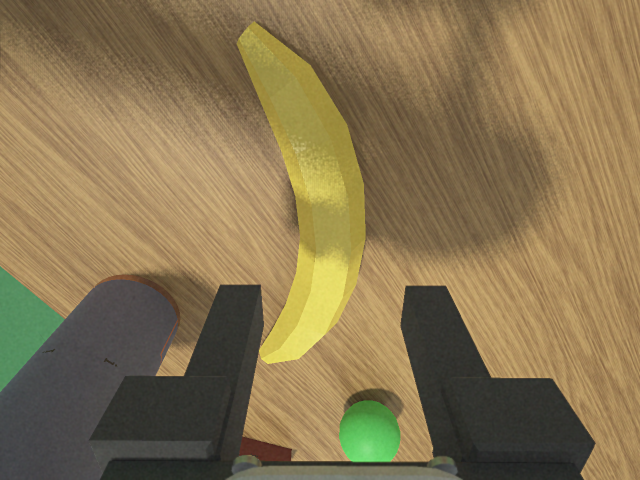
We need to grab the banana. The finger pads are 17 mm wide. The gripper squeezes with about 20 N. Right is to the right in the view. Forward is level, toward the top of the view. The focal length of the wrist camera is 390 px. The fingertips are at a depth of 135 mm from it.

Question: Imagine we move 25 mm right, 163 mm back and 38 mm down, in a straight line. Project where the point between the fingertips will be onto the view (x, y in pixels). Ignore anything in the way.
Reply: (366, 475)

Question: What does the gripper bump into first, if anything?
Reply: Nothing

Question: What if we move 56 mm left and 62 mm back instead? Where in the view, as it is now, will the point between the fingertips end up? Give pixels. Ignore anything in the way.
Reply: (198, 422)

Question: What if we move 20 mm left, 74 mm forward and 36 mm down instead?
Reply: (272, 61)

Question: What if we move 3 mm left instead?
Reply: (322, 303)

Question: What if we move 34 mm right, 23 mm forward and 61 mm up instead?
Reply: (530, 407)
